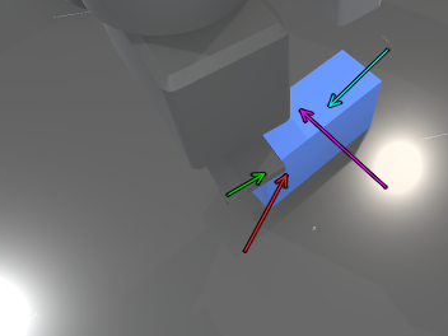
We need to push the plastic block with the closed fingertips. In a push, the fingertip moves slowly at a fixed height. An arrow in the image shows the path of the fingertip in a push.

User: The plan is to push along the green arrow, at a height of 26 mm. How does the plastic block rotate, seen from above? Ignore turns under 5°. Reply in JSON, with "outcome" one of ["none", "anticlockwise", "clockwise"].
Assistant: {"outcome": "none"}
